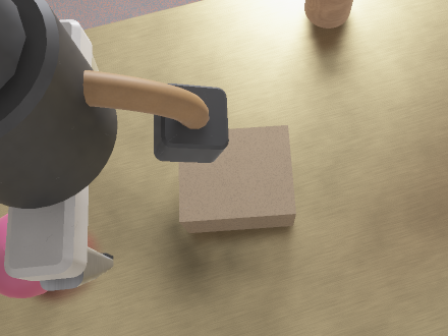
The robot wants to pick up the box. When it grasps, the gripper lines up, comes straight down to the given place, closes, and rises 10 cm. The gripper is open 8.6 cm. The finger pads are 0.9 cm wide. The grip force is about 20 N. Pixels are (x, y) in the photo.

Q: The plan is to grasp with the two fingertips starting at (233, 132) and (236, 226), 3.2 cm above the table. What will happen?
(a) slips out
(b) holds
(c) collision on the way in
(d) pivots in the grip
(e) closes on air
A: b
